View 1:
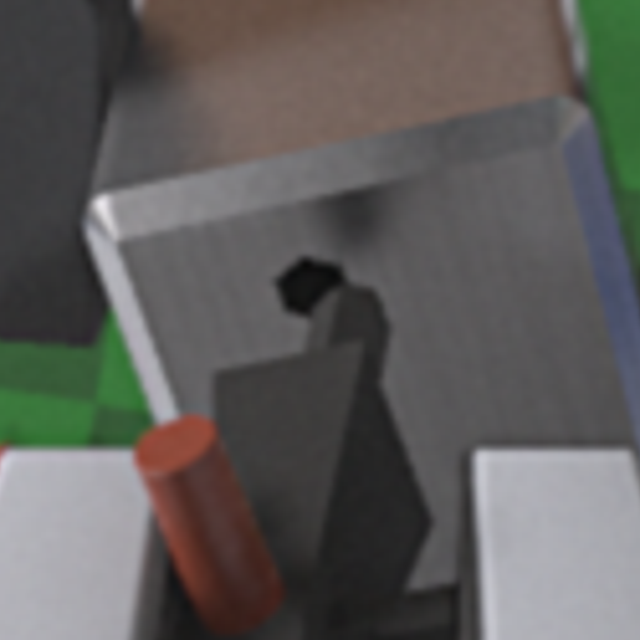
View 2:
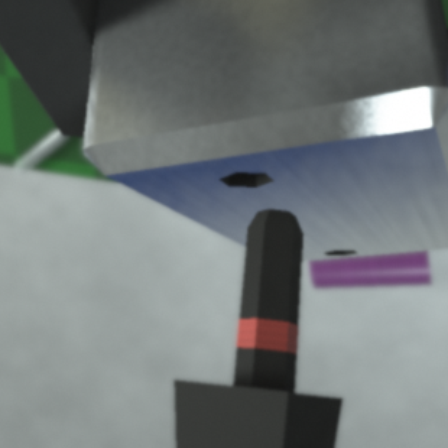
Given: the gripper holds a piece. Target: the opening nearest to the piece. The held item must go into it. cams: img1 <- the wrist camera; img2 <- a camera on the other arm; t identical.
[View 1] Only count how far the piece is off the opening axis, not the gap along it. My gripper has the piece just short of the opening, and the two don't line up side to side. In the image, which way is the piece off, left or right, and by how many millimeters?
Right, 3 mm
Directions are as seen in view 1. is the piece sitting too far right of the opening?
yes
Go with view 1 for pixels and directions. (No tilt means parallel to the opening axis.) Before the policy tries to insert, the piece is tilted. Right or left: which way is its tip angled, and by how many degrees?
Right, 7 degrees
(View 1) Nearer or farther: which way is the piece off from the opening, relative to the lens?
Nearer
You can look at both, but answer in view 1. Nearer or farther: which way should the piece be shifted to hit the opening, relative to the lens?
Farther
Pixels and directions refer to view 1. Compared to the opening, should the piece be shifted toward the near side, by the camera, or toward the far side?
Toward the far side, 2 mm.
